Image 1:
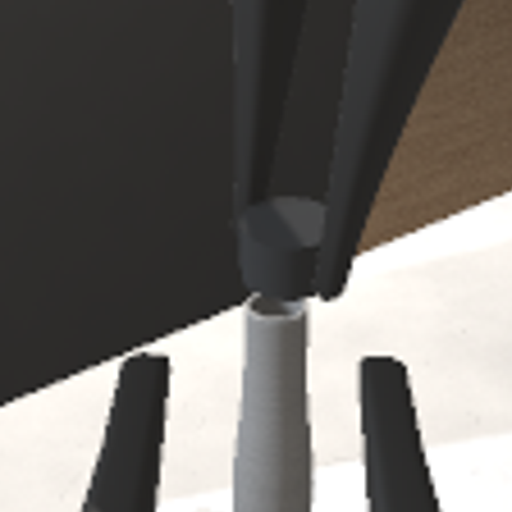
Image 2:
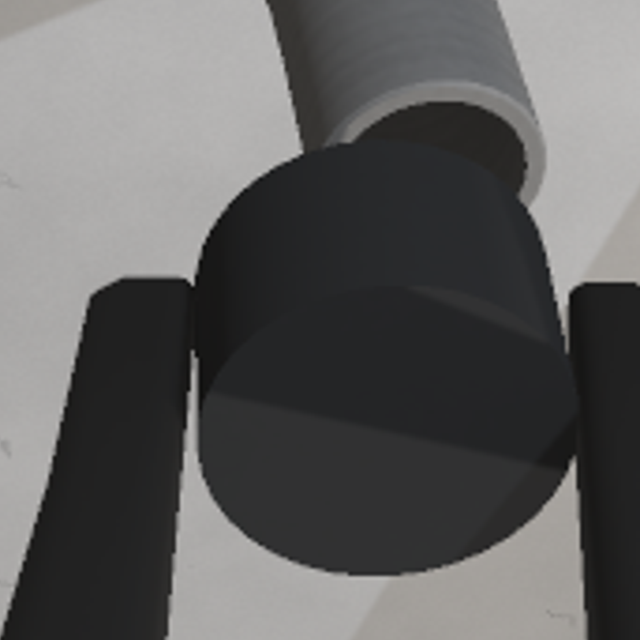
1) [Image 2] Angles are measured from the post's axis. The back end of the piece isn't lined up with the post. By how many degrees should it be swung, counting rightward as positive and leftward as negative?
+4°

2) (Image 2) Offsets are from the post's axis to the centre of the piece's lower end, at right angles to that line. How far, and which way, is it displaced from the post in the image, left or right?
5 mm left

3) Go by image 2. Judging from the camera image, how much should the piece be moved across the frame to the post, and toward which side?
5 mm toward the right

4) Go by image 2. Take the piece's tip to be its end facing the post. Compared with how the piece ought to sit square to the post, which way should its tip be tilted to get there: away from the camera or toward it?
Toward it

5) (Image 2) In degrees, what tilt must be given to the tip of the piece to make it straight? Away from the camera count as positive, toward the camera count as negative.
-7°

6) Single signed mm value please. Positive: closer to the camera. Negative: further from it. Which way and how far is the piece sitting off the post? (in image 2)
3
